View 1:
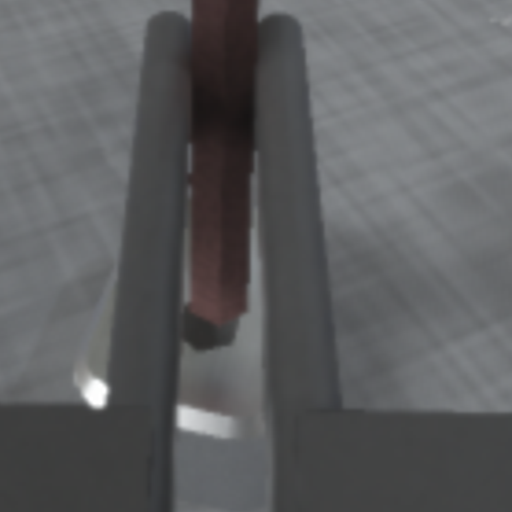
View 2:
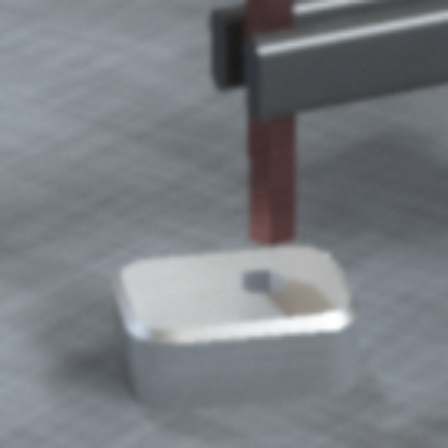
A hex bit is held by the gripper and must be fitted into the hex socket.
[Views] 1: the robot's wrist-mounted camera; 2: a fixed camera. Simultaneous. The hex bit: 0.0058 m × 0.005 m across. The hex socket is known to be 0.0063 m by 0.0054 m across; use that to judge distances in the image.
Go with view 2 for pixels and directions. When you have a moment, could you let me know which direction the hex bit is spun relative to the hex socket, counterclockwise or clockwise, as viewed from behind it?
Counterclockwise

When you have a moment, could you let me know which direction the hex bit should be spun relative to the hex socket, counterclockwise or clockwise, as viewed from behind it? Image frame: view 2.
Clockwise

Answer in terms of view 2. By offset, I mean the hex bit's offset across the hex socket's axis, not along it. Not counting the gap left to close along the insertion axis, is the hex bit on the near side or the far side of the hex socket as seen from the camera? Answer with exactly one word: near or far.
far

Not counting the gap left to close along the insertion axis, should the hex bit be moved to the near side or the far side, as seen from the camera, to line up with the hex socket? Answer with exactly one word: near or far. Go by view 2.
near
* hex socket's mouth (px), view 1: (207, 323)
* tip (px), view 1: (218, 301)
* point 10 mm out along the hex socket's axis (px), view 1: (207, 233)
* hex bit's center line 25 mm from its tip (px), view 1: (224, 52)
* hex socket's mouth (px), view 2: (261, 281)
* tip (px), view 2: (273, 237)
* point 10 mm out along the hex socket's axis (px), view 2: (260, 198)
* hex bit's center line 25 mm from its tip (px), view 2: (270, 25)
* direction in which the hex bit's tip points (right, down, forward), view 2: [0.05, 0.91, 0.41]
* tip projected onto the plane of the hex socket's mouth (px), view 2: (273, 274)
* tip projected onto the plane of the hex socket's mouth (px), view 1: (218, 341)
